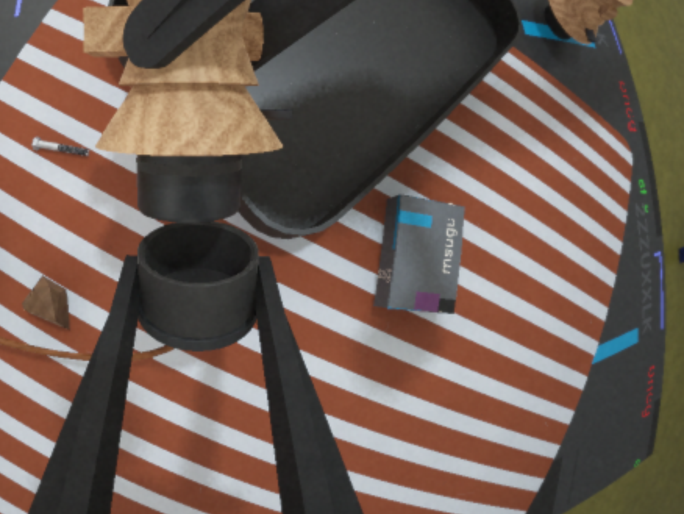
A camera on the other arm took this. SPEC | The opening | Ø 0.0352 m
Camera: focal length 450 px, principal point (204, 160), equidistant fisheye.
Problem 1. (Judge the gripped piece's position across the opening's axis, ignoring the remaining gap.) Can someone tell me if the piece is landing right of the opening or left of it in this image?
It's landing left of it.

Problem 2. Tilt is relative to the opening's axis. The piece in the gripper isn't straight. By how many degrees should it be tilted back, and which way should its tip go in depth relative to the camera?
14°, tip away from the camera
